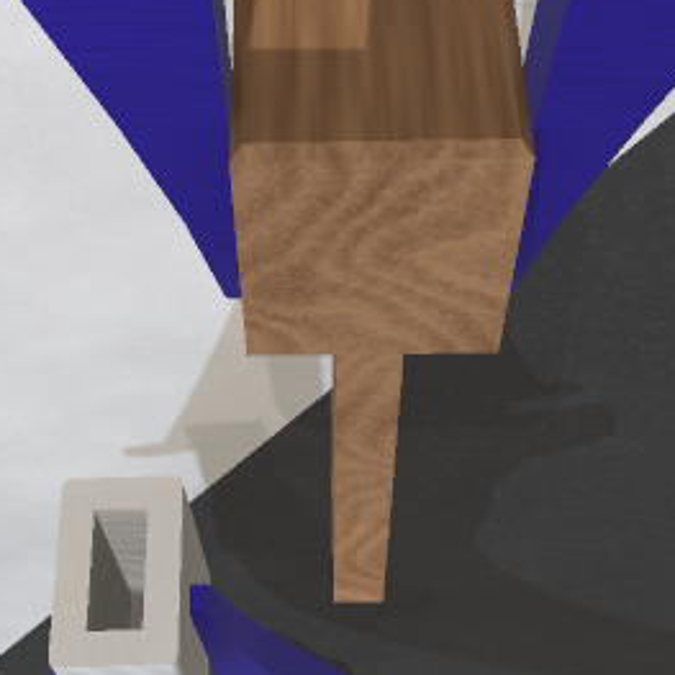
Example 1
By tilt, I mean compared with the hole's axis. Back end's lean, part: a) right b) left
a
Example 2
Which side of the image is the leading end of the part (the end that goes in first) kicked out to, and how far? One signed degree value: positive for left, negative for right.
2.2°
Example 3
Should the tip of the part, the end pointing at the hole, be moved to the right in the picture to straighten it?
Yes
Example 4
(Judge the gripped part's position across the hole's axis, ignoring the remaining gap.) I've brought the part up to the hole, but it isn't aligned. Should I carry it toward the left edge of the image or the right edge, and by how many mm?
The left edge, 30.8 mm
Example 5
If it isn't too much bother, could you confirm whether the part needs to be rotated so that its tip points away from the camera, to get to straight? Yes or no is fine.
Yes
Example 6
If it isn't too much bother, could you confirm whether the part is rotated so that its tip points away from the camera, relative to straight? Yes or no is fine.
No
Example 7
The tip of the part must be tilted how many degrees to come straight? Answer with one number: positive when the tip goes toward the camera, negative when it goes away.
-2.2°
